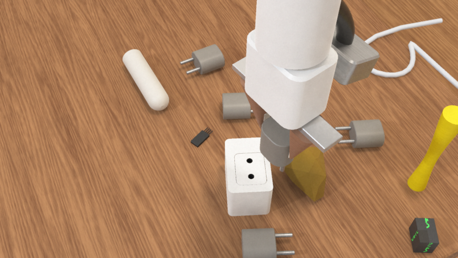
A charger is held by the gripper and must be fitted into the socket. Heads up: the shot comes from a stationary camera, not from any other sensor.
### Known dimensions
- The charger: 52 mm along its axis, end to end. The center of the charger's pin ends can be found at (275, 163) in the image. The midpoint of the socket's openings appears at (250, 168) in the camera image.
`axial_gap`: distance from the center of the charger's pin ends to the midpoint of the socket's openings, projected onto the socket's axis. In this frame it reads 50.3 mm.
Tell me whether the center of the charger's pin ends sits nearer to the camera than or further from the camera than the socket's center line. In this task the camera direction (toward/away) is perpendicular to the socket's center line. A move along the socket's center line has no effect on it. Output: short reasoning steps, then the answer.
Tip at (275, 163), socket at (250, 168)
Gap along the axis ≈ 50.3 mm
Pushed straight in, it lands at (271, 190)
Its miss has a component of 19.8 px nearer to the camera
Scale that way ≈ 0.85 px/mm
Offset = 19.8 / 0.85 = 23.3 mm
So: nearer
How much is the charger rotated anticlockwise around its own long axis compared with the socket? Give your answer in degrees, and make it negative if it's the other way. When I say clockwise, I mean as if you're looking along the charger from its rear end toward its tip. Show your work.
Across its tip, its midline runs from (266, 154) to (283, 171)
Matched to the socket, that would run from (273, 152) to (276, 173)
So it's rolled about 35° anticlockwise
So: 35
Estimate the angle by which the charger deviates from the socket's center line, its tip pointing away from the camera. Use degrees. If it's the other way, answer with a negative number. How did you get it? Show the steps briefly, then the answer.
If it were straight, the charger would be seen about 33° from end-on
It's seen about 32° from end-on
Its rear end leans 33 - 32 = 1° nearer to the camera, so its tip points further from the camera
So: 1
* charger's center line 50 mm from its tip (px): (279, 131)
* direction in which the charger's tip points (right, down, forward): [0.00, 0.58, 0.82]
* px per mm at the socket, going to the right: 1.0
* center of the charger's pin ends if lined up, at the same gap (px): (252, 139)
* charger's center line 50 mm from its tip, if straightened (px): (279, 130)
